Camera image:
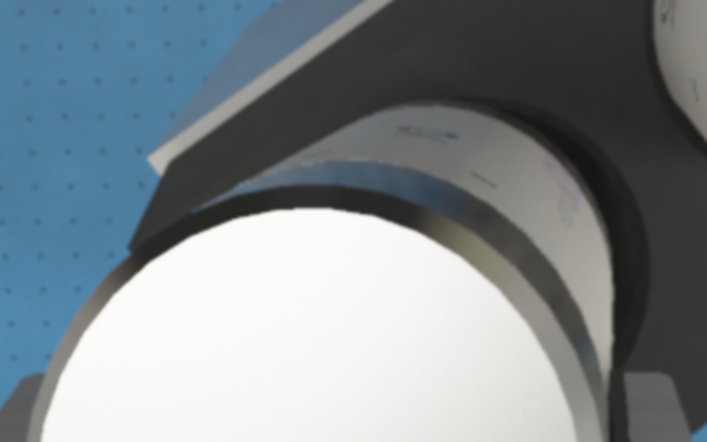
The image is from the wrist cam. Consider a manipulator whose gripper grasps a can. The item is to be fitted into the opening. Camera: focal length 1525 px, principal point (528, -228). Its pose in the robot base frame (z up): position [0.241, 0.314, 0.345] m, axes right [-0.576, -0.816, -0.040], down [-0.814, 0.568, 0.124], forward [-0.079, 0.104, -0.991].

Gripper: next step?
Swing the can's rear end 7.6 deg to the right and 10.4 deg further from the camera, pivoting on its leading end. Move the can 5 mm to the right and 4 mm further from the camera. Then slide it straight in.
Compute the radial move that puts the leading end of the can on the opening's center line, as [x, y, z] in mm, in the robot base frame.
[-6.0, -2.0, -0.3]
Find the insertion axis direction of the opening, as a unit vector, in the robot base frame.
[0.00, 0.17, -0.99]
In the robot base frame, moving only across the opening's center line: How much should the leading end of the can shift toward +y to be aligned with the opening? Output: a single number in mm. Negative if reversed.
-2
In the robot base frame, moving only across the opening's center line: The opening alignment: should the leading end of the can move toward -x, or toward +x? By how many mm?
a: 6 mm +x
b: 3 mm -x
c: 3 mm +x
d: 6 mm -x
d
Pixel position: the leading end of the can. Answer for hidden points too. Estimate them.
(440, 273)
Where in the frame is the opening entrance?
(471, 277)
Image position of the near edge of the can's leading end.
(421, 113)
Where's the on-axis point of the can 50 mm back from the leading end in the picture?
(389, 357)
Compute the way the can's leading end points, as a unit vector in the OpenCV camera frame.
[0.06, 0.13, 0.99]
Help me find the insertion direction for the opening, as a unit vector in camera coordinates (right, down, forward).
[-0.10, -0.03, 0.99]
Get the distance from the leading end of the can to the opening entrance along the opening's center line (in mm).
8 mm
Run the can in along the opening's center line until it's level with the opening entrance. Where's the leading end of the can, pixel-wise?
(438, 254)
